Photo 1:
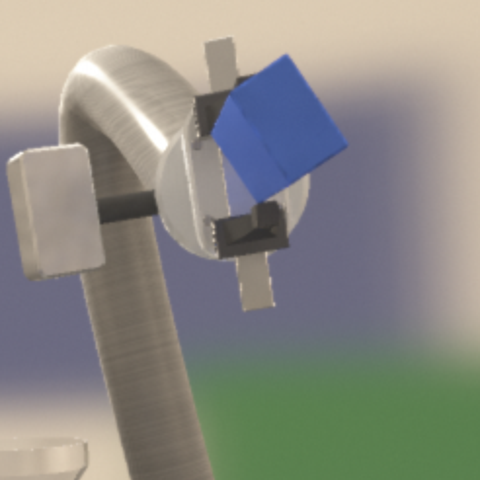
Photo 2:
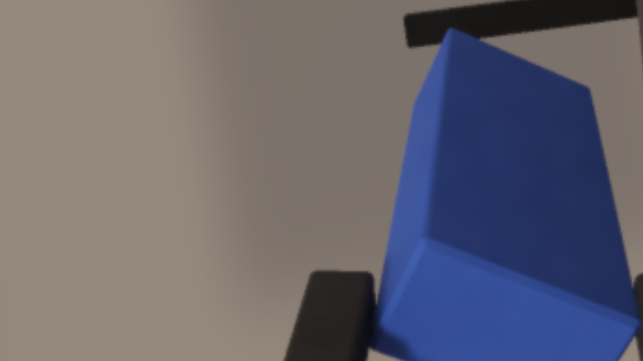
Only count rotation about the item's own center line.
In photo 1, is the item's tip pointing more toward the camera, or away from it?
toward
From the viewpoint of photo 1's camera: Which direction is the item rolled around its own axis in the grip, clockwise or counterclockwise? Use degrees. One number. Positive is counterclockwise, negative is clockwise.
25
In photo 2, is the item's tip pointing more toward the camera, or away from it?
away
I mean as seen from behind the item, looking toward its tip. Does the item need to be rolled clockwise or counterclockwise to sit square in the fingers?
counterclockwise
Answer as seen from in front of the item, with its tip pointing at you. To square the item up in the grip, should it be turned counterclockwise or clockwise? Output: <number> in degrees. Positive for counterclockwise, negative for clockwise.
-25
